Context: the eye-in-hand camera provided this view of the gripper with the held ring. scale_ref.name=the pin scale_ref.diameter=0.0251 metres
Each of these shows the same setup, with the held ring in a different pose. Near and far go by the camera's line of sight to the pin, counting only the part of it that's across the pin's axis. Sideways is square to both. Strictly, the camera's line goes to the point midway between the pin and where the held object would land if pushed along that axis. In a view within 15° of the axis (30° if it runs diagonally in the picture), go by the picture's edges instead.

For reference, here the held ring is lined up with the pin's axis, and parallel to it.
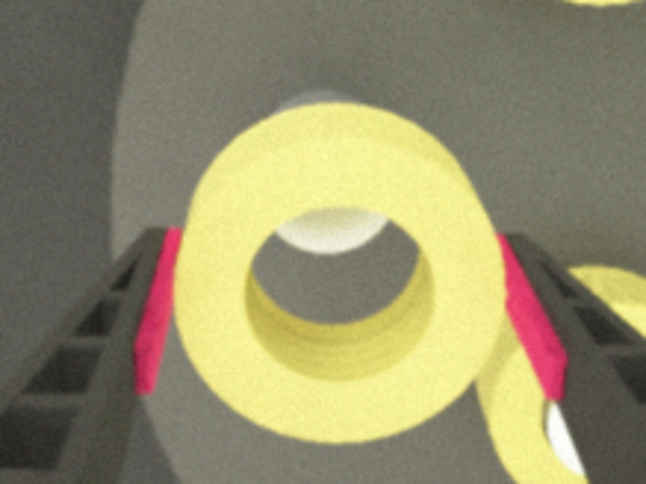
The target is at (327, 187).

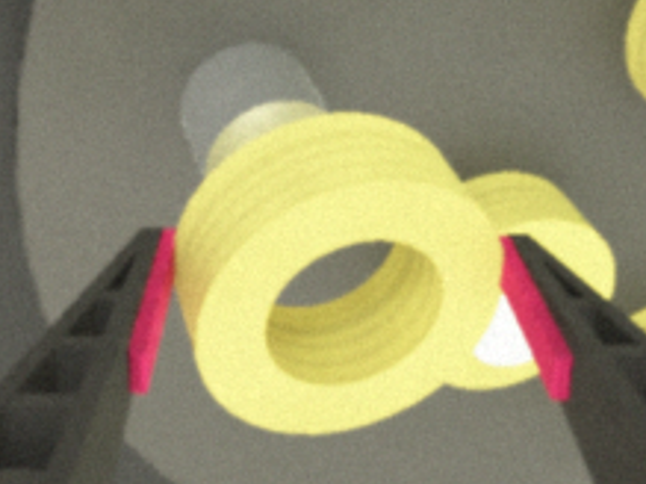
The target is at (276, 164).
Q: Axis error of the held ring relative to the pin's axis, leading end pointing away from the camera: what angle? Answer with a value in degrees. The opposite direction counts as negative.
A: 0.0
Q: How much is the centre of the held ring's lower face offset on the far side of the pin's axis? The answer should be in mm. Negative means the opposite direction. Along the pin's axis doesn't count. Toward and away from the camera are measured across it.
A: 0
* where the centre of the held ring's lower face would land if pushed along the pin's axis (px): (278, 161)

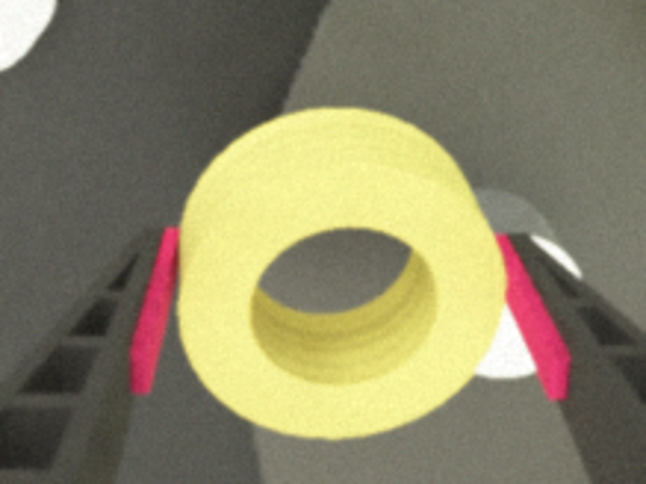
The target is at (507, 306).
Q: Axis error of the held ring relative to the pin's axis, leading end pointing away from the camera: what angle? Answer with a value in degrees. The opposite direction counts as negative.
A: -10.2
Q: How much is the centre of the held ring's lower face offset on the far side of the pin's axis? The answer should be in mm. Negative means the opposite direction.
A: -21
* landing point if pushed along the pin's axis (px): (327, 232)

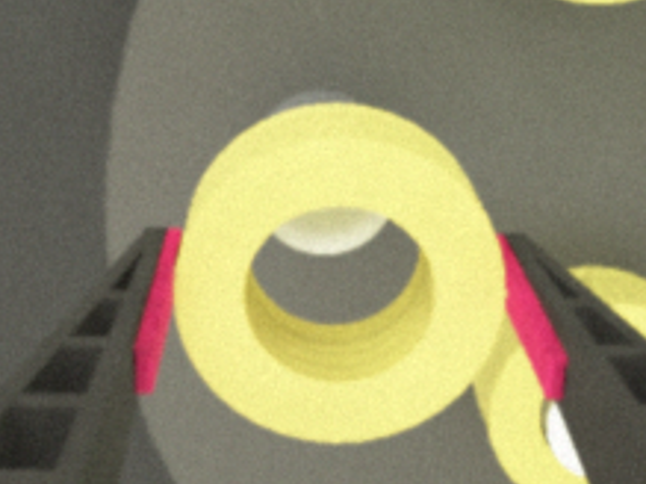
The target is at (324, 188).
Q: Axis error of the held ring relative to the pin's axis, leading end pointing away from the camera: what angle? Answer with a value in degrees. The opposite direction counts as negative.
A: +0.2
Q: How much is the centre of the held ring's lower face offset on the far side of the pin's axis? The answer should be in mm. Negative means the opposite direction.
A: 0
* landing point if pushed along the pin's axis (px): (326, 189)

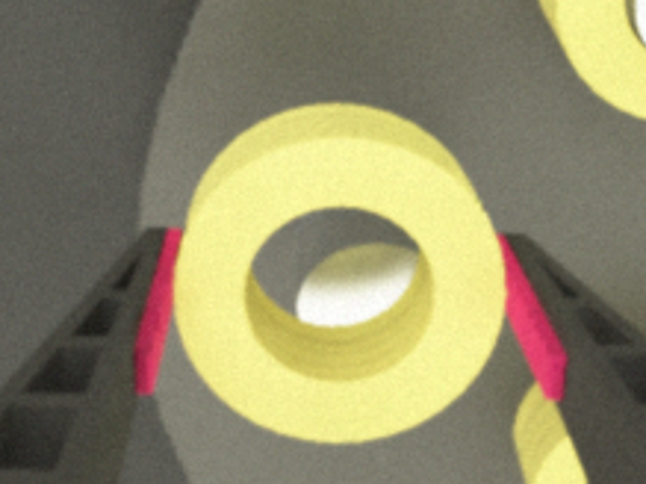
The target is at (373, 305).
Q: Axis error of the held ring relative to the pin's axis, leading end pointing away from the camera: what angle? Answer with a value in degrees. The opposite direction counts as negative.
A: +13.1
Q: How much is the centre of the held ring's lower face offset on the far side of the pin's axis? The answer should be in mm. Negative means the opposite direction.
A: -17
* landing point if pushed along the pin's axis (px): (332, 226)

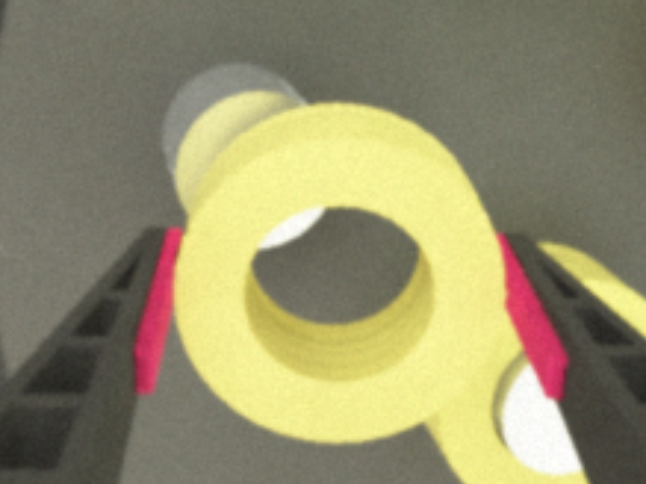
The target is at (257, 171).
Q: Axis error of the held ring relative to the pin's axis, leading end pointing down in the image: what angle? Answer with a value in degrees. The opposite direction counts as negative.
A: -0.8
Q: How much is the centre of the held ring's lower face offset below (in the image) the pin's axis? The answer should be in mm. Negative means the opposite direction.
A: +11
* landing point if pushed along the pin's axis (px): (326, 235)

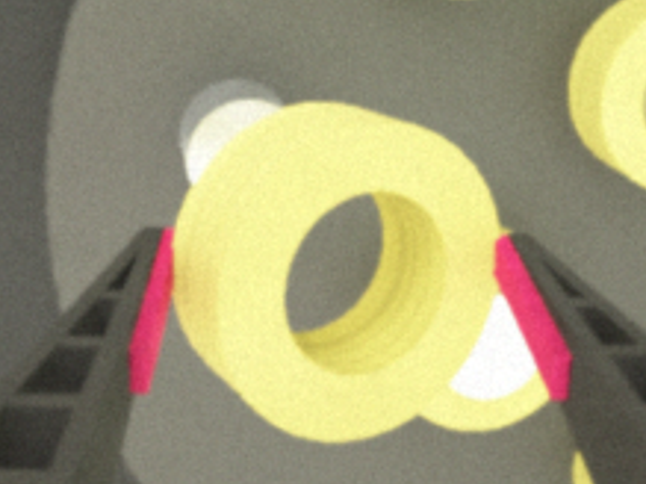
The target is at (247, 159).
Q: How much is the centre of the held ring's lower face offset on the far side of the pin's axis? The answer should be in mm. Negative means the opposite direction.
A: -2
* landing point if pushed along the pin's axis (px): (256, 145)

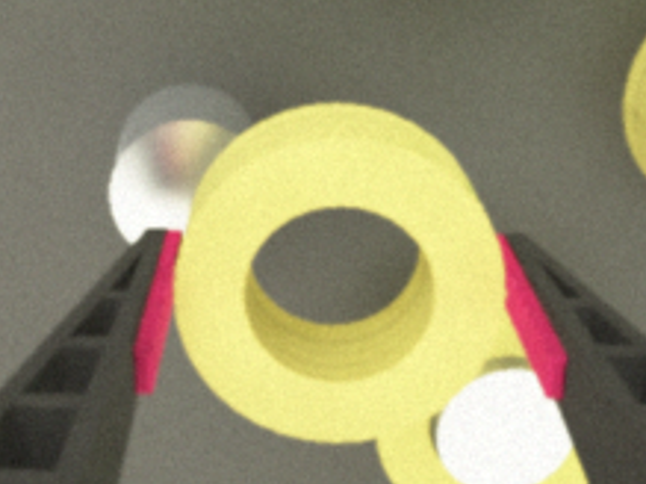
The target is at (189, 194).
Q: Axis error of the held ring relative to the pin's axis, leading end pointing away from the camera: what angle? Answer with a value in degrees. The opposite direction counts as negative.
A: +2.6
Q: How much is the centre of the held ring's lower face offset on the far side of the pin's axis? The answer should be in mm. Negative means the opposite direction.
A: +8
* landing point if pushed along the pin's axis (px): (324, 218)
